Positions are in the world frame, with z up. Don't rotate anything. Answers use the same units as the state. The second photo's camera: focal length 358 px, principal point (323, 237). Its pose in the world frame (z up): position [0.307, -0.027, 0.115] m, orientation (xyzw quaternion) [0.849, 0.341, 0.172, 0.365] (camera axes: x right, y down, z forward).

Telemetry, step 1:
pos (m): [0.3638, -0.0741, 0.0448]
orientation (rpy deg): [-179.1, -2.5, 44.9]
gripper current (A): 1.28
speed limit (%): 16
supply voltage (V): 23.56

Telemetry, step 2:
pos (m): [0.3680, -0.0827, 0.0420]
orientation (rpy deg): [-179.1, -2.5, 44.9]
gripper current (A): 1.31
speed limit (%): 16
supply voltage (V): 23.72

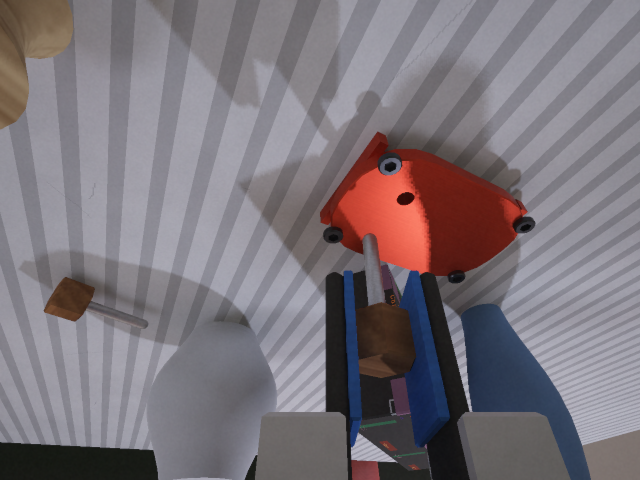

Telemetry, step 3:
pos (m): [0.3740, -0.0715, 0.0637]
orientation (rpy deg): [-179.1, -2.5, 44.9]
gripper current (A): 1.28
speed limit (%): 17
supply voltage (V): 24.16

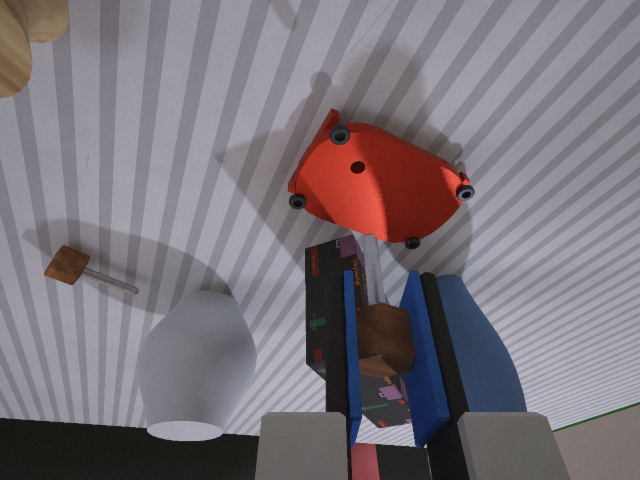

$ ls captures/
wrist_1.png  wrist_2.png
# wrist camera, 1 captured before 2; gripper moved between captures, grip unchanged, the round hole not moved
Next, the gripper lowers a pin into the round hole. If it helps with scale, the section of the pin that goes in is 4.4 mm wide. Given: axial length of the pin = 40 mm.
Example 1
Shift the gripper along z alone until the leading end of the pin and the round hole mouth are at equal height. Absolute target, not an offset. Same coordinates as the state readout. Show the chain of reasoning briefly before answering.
Now at [0.3740, -0.0715, 0.0637]
Move by [0.0000, 0.0000, -0.0319]
x: 0.3740 + 0.0000 = 0.3740
y: -0.0715 + 0.0000 = -0.0715
z: 0.0637 - 0.0319 = 0.0318
=> [0.3740, -0.0715, 0.0318]
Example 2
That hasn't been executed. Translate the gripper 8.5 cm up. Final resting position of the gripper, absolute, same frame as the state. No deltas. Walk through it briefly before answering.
Now at [0.3740, -0.0715, 0.0637]
Move by [0.0000, 0.0000, 0.0850]
x: 0.3740 + 0.0000 = 0.3740
y: -0.0715 + 0.0000 = -0.0715
z: 0.0637 + 0.0850 = 0.1487
=> [0.3740, -0.0715, 0.1487]
